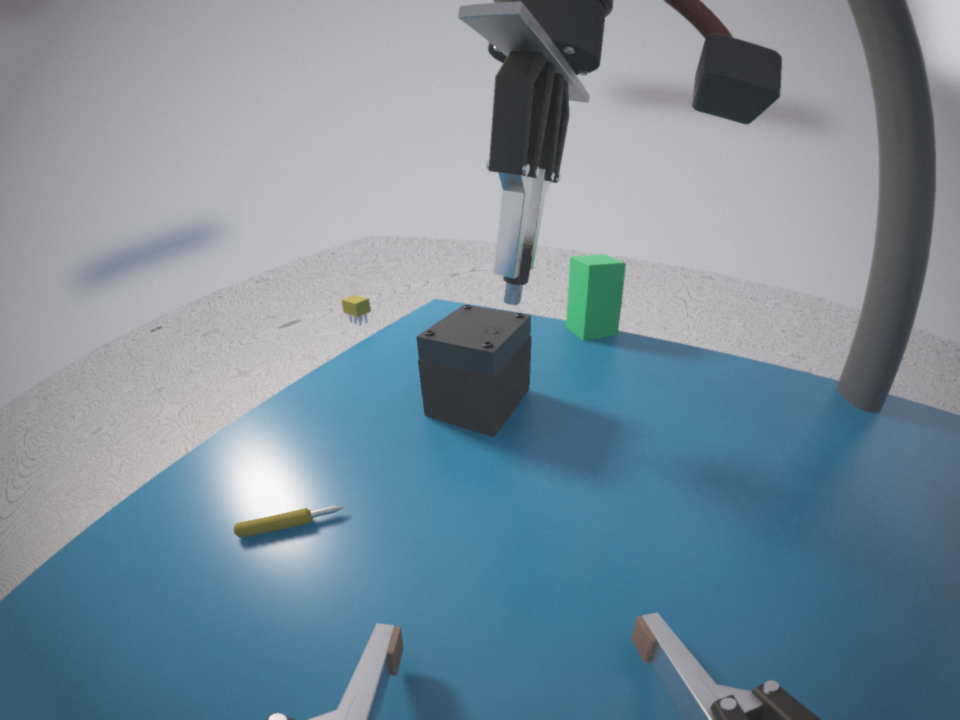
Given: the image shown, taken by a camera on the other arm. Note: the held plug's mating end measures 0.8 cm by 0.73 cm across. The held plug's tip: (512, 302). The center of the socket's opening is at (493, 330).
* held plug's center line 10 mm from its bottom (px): (515, 285)
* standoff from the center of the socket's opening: 17 mm
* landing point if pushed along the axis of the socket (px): (512, 331)
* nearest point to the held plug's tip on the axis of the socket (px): (493, 301)
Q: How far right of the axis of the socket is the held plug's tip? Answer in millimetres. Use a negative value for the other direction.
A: 10
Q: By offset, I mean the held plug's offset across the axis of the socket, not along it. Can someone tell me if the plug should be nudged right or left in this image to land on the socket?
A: It should be nudged left.
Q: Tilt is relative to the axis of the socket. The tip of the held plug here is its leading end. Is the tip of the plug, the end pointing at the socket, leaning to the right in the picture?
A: No
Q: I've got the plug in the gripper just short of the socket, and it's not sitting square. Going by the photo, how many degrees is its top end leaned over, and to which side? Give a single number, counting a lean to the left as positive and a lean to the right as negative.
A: -8°
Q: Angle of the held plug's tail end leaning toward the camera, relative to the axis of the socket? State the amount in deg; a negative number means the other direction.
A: -2
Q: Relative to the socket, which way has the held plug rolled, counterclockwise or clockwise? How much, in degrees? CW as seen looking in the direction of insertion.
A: Unclear from this view: somewhere between 2 degrees clockwise and 30 degrees counterclockwise. I'd look again from closer, or from another side.
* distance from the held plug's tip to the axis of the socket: 10 mm
